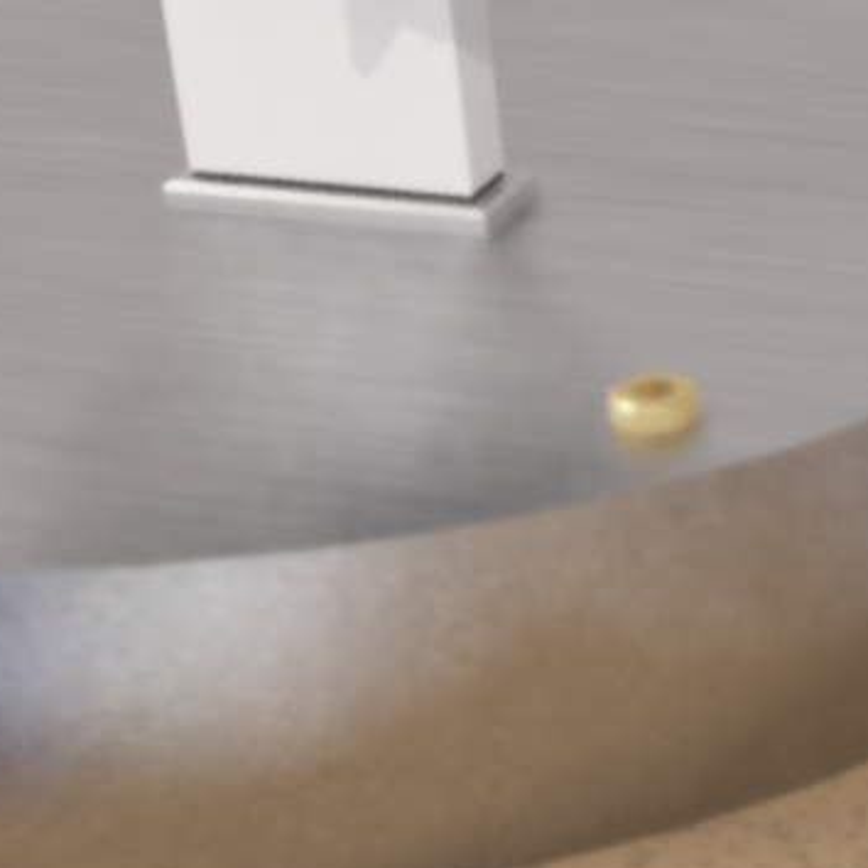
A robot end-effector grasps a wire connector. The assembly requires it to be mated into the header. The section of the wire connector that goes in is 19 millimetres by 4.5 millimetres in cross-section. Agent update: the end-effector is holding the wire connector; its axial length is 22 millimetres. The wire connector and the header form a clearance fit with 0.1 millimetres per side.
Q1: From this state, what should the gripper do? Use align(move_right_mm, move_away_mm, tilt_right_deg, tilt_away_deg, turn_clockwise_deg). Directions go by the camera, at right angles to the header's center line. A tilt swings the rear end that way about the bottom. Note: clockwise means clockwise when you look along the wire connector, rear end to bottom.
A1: align(0.0, 0.0, 0, 0, 0)
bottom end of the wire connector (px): [346, 172]
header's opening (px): [347, 175]
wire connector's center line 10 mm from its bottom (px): [324, 11]
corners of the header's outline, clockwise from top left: [189, 176], [227, 148], [508, 173], [474, 203]
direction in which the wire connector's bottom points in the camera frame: [0.05, 0.83, 0.55]
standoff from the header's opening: 0.2 mm
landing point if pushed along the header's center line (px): [347, 175]
